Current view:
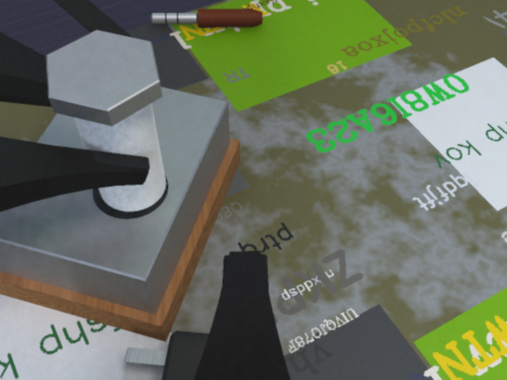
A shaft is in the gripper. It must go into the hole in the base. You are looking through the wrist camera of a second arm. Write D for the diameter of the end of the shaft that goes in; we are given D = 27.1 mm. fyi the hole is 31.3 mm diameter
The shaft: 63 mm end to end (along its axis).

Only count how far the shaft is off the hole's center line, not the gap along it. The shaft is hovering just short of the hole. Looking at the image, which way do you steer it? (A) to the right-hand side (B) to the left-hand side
B
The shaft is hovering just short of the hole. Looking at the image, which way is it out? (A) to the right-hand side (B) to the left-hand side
A
